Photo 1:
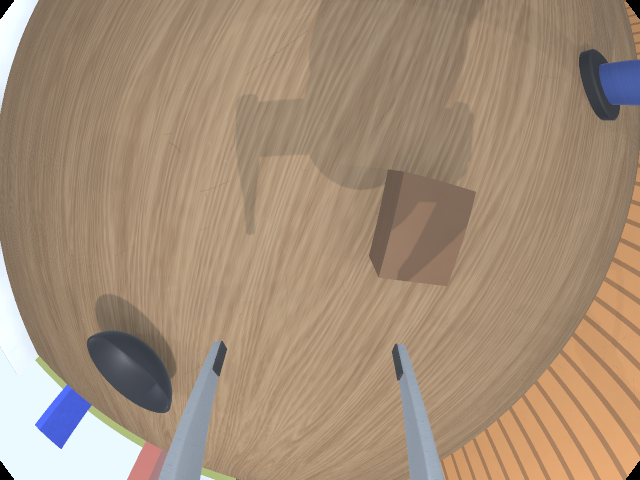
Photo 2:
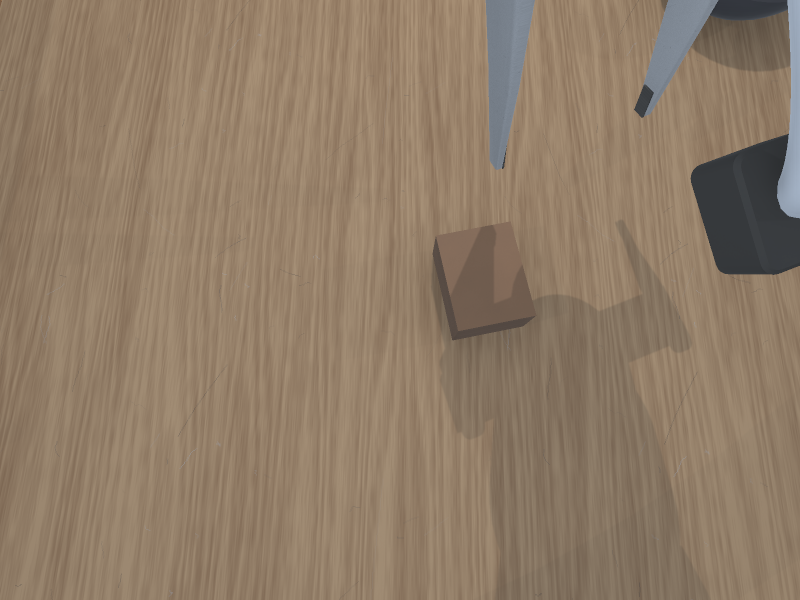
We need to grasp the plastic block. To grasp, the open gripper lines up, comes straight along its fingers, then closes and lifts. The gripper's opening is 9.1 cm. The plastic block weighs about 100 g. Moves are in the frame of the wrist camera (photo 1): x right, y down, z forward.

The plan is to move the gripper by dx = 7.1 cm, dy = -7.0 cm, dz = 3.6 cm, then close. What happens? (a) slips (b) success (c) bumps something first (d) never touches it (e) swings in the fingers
b

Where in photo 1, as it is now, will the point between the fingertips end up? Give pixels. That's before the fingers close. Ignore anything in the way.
(416, 221)

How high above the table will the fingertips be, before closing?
1.4 cm

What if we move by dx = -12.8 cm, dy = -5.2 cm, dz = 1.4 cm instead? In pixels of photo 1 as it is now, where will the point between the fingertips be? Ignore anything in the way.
(127, 247)

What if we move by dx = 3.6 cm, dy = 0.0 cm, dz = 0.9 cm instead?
(372, 342)

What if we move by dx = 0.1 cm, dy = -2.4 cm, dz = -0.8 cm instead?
(307, 311)
